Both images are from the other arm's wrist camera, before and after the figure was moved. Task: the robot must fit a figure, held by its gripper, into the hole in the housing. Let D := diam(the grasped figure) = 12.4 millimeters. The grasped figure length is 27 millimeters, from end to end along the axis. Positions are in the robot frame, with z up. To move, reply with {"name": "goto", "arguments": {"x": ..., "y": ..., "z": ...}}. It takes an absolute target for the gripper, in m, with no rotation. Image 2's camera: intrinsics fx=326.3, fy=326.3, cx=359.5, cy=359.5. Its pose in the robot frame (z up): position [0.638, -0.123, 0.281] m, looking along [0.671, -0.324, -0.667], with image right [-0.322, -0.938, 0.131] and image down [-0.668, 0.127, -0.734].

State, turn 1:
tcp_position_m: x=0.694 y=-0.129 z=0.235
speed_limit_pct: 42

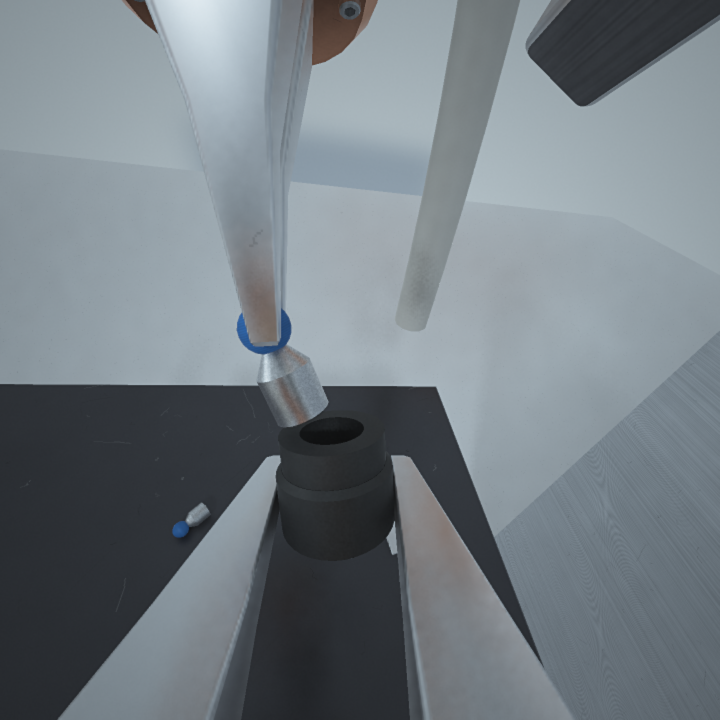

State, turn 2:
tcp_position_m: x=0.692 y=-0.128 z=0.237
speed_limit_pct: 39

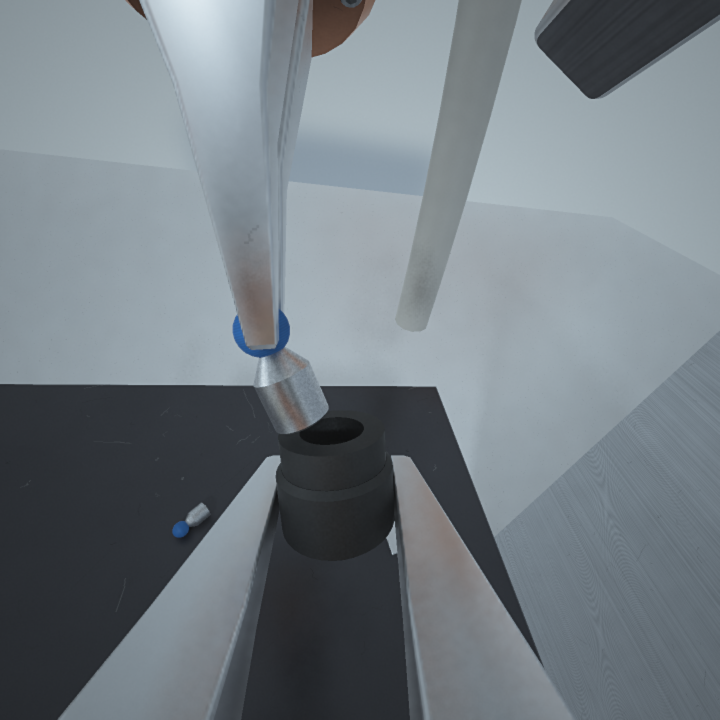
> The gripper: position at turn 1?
x=0.694 y=-0.129 z=0.235
